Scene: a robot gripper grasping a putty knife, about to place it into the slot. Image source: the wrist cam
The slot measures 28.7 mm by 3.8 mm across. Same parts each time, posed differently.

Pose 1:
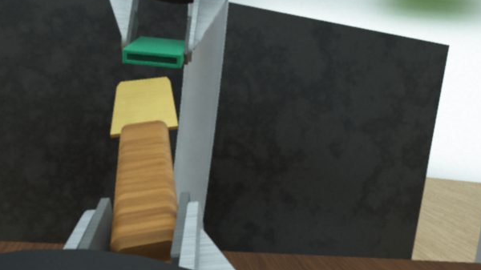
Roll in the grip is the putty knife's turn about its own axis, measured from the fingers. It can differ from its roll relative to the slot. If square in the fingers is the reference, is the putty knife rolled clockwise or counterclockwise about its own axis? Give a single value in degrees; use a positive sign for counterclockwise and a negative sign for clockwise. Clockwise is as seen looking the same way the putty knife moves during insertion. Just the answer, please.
-1

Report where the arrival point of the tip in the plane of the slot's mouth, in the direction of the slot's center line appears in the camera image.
[151, 70]

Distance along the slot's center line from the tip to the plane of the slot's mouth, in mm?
Hard to tell from nearly end-on: about 9 to 37 mm. A look from the side would settle it.

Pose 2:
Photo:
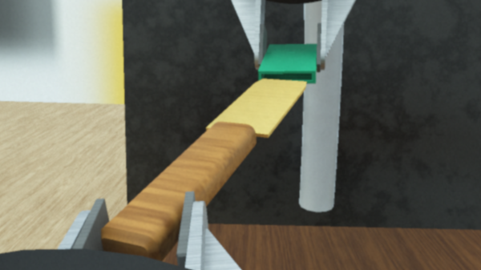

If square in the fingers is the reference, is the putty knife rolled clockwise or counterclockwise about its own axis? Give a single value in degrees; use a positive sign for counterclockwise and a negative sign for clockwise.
0

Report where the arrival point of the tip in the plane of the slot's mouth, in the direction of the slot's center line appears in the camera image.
[288, 65]

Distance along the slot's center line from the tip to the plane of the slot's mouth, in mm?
28 mm
